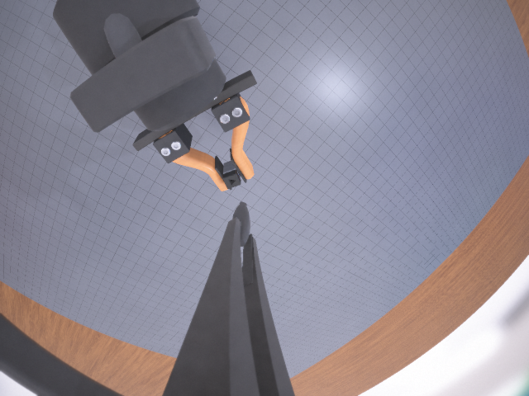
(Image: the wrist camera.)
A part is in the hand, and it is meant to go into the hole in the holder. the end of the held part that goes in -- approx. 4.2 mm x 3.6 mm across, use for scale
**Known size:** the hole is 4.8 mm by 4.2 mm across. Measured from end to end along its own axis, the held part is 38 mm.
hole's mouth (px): (231, 181)
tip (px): (242, 202)
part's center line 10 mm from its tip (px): (242, 211)
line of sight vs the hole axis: 29 deg
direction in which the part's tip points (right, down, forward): [-0.02, -0.47, 0.88]
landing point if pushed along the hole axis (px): (241, 186)
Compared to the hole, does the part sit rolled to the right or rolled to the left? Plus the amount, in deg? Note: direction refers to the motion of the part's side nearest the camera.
Unclear from this view: somewhere between 0 deg and 41 deg right. A closer look or another angle would help.
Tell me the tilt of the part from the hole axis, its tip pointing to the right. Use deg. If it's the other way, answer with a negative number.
4
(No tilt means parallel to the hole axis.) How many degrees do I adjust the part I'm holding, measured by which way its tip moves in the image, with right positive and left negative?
-4°
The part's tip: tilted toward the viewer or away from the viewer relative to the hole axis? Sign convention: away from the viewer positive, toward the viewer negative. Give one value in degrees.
3
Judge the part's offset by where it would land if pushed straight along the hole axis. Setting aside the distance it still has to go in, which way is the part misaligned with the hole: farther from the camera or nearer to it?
Farther
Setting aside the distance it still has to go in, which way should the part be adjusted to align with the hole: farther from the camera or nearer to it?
Nearer
